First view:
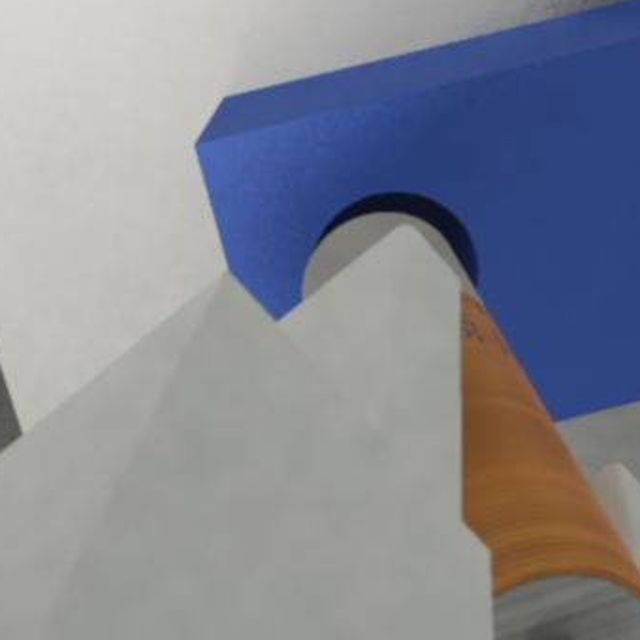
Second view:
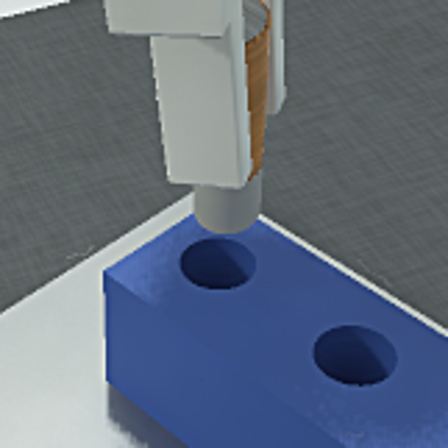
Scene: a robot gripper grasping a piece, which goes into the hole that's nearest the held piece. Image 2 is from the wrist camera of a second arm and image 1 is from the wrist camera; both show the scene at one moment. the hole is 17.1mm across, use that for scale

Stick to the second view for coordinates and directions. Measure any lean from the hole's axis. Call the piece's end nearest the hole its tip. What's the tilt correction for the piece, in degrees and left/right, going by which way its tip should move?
3° left
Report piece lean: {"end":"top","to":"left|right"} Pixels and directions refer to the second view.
{"end":"top","to":"left"}
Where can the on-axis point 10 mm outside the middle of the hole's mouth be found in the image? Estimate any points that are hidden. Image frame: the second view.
(220, 227)
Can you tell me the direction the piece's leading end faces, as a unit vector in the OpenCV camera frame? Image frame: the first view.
[-0.22, -0.35, 0.91]
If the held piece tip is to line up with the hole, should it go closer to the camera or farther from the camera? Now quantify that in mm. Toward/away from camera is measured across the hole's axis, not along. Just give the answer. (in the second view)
Closer, 3.2 mm
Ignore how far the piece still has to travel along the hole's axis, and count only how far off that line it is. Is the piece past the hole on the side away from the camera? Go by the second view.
Yes
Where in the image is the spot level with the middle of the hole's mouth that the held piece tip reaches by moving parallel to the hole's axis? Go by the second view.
(223, 254)
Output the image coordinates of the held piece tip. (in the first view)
(380, 284)
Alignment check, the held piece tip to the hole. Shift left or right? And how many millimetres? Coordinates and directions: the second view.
Left, 1.0 mm
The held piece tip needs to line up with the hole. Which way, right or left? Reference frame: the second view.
Left
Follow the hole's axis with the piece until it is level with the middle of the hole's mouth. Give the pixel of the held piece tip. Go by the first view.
(374, 249)
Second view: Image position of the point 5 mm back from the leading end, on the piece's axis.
(227, 193)
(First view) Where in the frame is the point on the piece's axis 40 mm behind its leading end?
(497, 559)
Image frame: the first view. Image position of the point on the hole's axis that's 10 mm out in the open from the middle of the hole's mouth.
(400, 303)
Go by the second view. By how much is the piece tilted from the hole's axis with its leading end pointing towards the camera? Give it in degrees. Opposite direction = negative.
-12
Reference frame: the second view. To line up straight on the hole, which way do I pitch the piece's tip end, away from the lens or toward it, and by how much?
Toward the lens, 12°
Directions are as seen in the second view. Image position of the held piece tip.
(226, 208)
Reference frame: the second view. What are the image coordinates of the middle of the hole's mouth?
(217, 263)
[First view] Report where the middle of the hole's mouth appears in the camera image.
(394, 274)
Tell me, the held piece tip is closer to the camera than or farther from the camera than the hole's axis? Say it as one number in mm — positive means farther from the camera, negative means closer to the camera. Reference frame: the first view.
-3.0
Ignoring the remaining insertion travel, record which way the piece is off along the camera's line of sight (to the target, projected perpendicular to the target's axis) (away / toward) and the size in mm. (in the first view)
Toward, 3.0 mm
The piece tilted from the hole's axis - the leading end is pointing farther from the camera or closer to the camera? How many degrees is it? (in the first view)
Closer, 10 degrees
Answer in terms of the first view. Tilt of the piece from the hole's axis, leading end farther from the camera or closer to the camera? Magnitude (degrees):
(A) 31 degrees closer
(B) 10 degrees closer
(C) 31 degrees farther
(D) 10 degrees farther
B
